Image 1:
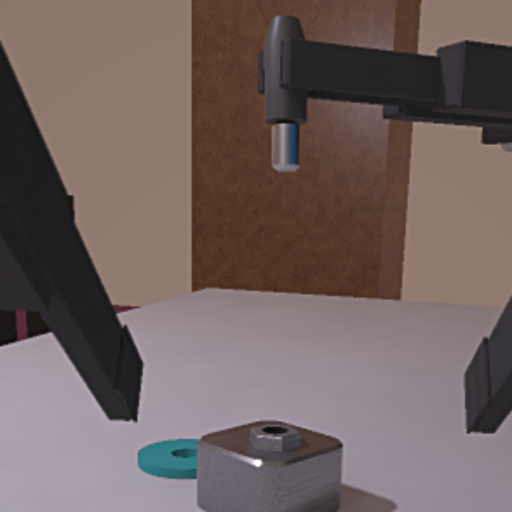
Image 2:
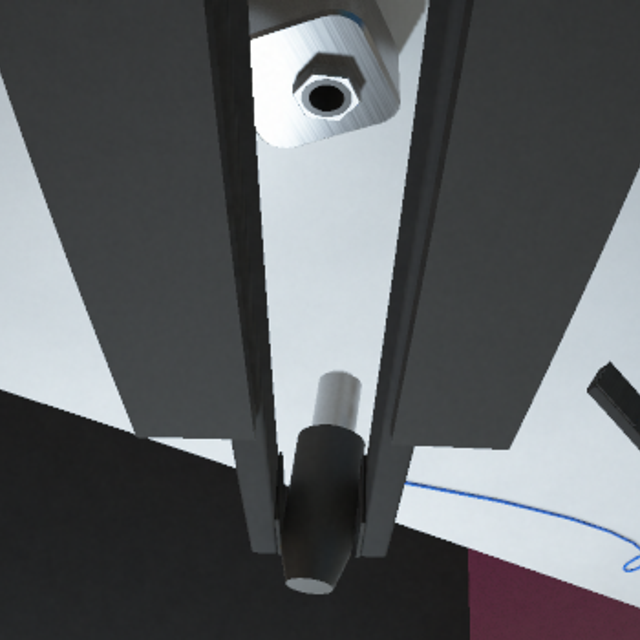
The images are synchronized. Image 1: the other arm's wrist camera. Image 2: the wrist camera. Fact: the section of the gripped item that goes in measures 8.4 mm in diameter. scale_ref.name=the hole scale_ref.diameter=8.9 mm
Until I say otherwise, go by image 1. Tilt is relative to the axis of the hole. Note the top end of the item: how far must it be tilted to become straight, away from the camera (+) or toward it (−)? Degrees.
-5.9°

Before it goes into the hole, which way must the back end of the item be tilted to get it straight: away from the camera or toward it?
The back end must be tilted 5.9° toward the camera.

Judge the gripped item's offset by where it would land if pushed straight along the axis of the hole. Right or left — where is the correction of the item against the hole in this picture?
Left

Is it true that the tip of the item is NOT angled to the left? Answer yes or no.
yes

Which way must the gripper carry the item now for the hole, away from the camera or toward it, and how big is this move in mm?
Away from the camera, 5 mm.

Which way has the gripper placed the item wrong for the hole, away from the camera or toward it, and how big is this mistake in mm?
Toward the camera, 5 mm.
